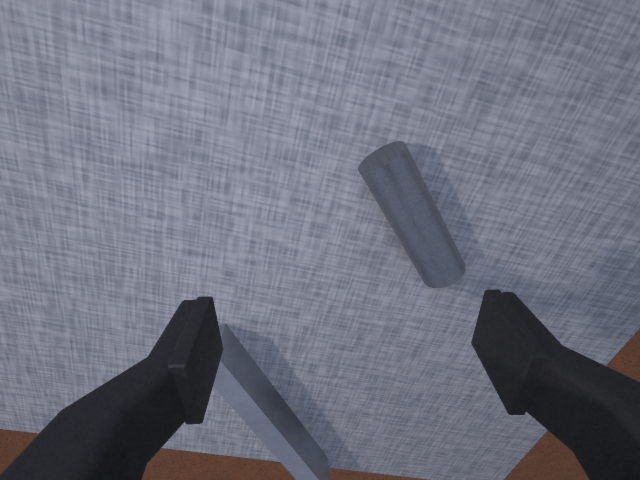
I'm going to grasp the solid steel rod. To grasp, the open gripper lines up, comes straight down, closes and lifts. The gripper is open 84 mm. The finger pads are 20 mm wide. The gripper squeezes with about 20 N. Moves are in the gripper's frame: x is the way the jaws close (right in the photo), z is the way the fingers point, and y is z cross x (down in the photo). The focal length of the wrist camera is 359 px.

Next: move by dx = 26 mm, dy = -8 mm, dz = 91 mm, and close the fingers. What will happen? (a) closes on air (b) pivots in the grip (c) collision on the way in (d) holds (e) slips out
d

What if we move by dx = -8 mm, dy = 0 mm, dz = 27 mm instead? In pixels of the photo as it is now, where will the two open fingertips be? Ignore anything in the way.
(213, 276) and (428, 271)

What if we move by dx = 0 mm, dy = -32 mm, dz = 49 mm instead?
(234, 178) and (443, 174)

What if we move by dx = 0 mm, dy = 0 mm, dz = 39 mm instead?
(239, 259) and (439, 254)

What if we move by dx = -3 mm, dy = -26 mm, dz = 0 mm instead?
(195, 255) and (485, 248)

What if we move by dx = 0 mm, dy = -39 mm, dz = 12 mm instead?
(208, 198) and (486, 192)

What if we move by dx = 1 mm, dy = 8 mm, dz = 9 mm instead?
(231, 322) and (465, 316)

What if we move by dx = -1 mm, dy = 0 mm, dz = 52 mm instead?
(243, 243) and (428, 239)
